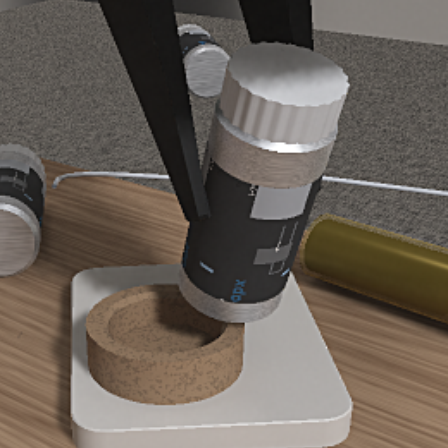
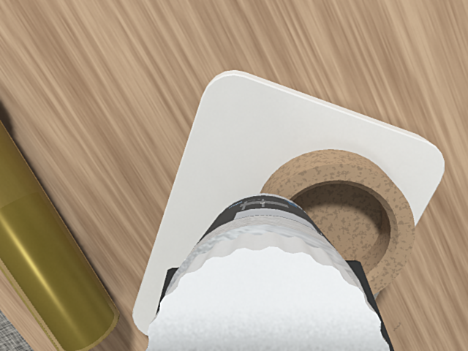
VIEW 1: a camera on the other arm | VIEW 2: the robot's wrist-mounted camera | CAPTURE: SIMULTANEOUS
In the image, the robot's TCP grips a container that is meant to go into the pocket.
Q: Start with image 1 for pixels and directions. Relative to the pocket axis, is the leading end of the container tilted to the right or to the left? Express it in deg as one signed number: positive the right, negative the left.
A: -9.3
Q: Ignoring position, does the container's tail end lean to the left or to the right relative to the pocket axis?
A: Right
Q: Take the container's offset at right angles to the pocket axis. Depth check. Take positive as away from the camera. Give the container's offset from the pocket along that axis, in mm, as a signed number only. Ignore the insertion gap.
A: +10.8
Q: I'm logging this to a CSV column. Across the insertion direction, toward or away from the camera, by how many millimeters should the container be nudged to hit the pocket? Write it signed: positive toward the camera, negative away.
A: 10.8
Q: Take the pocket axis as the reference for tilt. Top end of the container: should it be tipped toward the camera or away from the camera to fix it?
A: away
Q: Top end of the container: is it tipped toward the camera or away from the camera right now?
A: toward
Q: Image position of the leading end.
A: (228, 289)
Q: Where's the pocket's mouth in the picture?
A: (164, 320)
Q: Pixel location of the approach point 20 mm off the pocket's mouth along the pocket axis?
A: (164, 267)
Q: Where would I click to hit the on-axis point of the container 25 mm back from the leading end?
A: (243, 234)
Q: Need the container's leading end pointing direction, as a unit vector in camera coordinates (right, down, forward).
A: [-0.10, 0.69, 0.72]
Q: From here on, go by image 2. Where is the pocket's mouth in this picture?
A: (334, 239)
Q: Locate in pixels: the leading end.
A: (263, 247)
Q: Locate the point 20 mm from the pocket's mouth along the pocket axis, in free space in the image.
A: (346, 271)
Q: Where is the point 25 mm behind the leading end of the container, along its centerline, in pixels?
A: (263, 265)
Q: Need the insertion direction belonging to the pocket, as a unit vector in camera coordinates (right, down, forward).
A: [0.03, -0.34, 0.94]
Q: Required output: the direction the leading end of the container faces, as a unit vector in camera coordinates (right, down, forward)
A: [0.06, -0.04, 1.00]
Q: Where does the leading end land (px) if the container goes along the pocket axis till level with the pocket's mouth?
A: (262, 238)
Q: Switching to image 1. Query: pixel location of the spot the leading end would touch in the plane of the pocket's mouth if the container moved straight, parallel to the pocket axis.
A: (228, 305)
